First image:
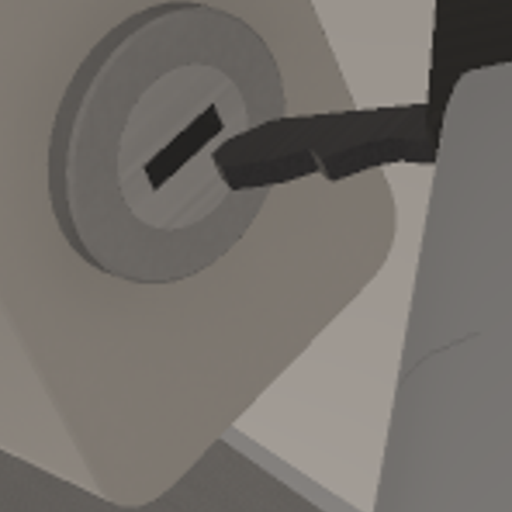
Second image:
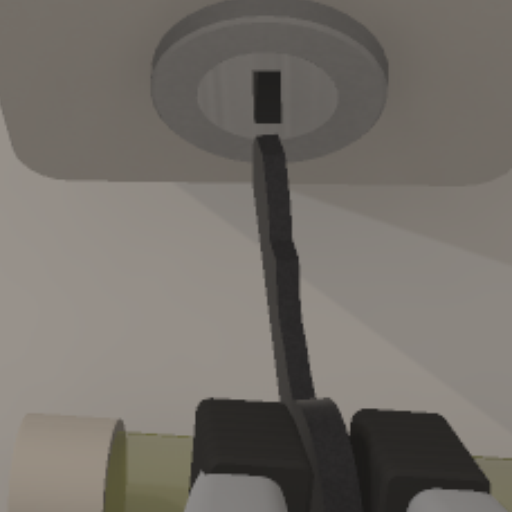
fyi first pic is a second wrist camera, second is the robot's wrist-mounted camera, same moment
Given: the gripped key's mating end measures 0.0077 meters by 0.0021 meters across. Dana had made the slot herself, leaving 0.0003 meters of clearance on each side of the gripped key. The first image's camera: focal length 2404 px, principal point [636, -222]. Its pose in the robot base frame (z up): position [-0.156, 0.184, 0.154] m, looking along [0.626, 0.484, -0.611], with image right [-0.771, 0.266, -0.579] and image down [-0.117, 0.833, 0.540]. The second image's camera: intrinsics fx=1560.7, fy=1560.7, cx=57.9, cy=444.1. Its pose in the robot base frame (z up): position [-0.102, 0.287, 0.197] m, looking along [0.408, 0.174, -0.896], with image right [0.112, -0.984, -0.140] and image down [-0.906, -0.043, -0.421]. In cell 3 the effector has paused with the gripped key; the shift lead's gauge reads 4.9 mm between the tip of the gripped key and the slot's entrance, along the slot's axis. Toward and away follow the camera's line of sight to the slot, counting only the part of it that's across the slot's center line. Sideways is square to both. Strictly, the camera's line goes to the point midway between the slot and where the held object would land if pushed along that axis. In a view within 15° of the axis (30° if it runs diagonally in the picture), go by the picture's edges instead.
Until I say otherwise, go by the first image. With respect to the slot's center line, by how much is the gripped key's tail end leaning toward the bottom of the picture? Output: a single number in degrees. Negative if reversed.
-17

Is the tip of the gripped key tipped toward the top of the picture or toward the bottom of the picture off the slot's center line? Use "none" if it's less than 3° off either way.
Down

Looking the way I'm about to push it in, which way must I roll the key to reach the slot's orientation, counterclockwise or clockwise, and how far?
Counterclockwise, 9°.

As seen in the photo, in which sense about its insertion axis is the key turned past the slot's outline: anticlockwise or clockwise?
clockwise

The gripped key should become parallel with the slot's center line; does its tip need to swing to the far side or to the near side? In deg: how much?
0°
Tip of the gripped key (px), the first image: [224, 158]
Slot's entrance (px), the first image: [184, 146]
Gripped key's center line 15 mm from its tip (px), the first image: [366, 144]
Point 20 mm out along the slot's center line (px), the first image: [353, 202]
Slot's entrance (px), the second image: [267, 97]
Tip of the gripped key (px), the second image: [265, 139]
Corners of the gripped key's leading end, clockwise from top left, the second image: [255, 135], [277, 133], [274, 143], [252, 145]
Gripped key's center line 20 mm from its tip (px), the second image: [290, 338]
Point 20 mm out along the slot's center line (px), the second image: [254, 274]
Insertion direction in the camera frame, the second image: [0.11, -0.91, 0.41]
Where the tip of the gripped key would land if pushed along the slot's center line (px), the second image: [268, 98]
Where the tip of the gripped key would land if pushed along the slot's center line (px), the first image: [184, 145]

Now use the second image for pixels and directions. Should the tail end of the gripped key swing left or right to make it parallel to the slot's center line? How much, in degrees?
11° left

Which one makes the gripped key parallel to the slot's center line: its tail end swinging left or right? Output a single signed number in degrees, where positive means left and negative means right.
11

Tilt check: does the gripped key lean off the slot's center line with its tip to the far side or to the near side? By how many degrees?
13° to the near side

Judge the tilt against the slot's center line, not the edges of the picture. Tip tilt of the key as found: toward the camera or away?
As found, the tip is tilted 13° toward the camera.
